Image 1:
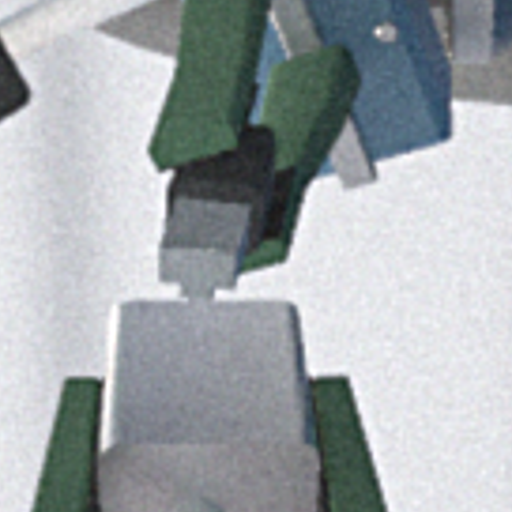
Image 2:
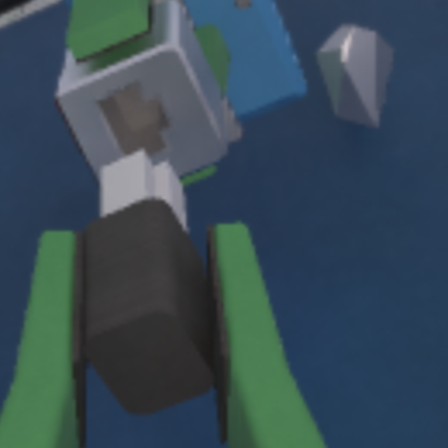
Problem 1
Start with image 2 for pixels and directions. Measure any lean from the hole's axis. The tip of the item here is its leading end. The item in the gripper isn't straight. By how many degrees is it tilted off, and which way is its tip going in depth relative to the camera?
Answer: 9.3°, tip toward the camera
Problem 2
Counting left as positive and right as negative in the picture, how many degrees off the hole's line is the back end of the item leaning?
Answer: -3.8°
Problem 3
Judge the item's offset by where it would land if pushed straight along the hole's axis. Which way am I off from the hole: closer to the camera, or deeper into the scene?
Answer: Closer to the camera.
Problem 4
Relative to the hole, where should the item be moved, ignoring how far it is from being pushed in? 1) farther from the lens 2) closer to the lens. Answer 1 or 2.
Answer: 1
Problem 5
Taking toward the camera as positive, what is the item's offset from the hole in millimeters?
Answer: 1.1 mm
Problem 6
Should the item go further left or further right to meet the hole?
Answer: left
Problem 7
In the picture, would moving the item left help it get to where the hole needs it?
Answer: Yes
